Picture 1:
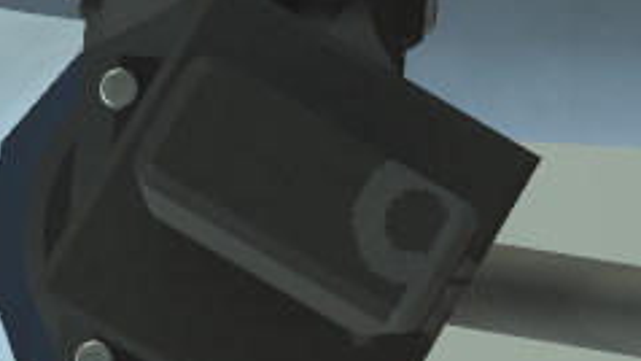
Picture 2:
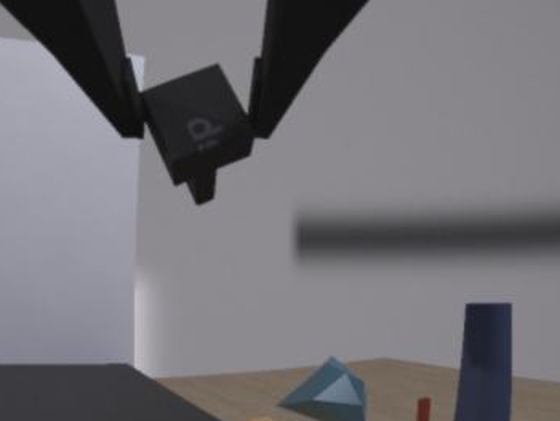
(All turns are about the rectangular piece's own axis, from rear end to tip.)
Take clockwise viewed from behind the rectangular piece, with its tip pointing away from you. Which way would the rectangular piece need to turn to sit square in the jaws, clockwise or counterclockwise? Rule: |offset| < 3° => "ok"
Clockwise
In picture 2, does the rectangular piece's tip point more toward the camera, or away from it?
Away
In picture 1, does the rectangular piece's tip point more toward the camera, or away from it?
Toward
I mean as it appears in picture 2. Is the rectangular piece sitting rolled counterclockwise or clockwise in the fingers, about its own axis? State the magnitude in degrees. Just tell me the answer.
25° counterclockwise
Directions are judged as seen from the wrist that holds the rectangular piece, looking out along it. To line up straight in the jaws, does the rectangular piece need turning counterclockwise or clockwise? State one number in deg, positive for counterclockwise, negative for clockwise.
-25
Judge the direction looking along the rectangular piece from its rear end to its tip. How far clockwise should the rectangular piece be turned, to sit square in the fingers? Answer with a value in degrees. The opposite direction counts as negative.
25
